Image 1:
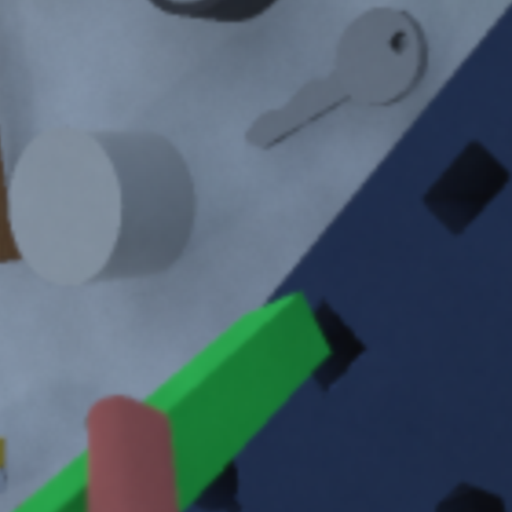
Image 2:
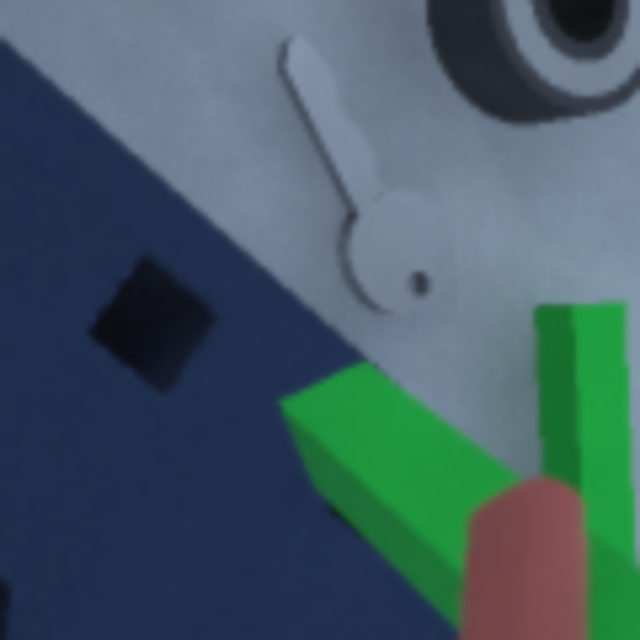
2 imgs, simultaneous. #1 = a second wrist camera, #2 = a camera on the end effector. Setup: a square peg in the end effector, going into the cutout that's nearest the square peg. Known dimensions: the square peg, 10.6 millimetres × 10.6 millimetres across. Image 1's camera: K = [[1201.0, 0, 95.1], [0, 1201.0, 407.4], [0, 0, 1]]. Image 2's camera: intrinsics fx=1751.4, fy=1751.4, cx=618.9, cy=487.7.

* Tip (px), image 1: (286, 333)
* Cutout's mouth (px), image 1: (323, 347)
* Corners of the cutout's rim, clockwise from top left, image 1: (323, 300), (365, 349), (324, 393), (284, 345)
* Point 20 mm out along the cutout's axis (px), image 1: (260, 359)
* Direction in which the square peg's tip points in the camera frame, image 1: [0.47, -0.38, 0.80]
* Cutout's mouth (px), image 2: (155, 325)
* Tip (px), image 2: (339, 423)
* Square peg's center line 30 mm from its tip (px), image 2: (438, 510)
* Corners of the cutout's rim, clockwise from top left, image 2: (145, 253), (220, 316), (166, 395), (87, 334)
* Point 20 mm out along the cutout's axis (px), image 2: (232, 322)
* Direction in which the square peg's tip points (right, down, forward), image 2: [-0.45, -0.31, 0.84]
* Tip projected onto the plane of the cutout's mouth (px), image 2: (215, 416)
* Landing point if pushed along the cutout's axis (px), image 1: (382, 315)
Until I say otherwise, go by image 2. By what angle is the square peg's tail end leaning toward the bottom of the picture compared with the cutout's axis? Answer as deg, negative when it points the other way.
14
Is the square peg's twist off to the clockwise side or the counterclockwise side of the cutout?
clockwise
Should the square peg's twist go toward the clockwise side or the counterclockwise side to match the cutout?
counterclockwise
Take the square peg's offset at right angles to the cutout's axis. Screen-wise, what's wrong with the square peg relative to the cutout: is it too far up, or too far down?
It's too far down on the screen.
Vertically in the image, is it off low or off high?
Low
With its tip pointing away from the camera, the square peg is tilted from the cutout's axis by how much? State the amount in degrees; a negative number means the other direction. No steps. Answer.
11
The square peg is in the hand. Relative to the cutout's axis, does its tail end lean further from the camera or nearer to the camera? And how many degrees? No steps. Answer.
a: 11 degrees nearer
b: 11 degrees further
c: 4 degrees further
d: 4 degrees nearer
a
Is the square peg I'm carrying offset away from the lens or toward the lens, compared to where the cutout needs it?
It's offset away from the lens.
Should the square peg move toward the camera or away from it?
toward
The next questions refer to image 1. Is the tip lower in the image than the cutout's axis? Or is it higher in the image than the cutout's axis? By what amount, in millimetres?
Higher, 3.5 mm
